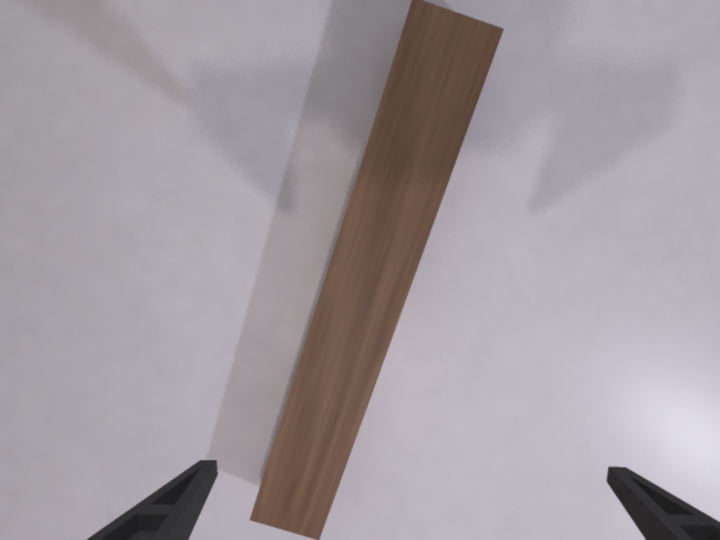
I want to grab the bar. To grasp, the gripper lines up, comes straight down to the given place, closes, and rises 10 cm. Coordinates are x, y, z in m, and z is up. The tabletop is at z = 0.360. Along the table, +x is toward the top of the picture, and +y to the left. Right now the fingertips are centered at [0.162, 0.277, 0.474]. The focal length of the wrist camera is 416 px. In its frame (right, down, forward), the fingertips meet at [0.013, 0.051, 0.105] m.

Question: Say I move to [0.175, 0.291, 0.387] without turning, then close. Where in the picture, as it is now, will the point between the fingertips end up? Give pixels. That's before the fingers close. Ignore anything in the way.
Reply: [359, 311]

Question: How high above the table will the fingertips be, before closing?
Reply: 0.027 m

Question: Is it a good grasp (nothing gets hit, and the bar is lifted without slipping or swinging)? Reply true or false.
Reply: false

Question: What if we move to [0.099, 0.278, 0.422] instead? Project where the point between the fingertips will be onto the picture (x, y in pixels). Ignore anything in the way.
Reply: [390, 518]

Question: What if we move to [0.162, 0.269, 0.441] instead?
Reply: [422, 403]
